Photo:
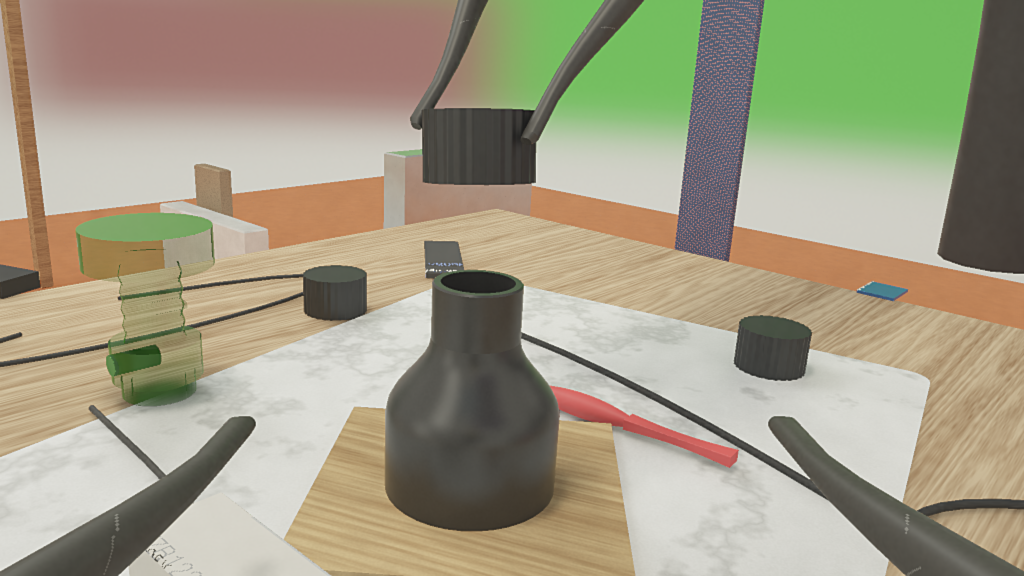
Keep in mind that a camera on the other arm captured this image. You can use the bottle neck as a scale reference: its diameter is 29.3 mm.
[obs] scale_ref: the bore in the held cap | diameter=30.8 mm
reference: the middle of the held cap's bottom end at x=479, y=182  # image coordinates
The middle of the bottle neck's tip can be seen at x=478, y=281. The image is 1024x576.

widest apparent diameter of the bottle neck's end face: 88 px
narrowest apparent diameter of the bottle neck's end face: 26 px
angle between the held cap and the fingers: 43°
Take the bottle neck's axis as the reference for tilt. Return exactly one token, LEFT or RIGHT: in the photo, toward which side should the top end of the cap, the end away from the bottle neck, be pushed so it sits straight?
RIGHT
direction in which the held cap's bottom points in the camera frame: [-0.01, 0.98, 0.17]
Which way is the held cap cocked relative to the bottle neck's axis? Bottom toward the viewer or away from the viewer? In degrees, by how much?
7° toward
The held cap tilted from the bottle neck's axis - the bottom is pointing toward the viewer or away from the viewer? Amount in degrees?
7° toward
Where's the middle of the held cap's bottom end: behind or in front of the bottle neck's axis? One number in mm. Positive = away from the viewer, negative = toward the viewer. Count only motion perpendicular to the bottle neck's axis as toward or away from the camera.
+1.9
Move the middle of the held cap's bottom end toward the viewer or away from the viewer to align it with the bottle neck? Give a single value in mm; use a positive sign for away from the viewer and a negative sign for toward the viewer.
-1.9
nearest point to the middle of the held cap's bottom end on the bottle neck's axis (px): x=482, y=183
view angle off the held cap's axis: 87°
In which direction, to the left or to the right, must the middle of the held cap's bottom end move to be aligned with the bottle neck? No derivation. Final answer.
right
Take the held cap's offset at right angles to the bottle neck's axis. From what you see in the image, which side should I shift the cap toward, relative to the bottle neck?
The right
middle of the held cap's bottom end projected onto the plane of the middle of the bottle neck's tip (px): x=475, y=280
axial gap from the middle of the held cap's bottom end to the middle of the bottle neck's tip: 31.5 mm
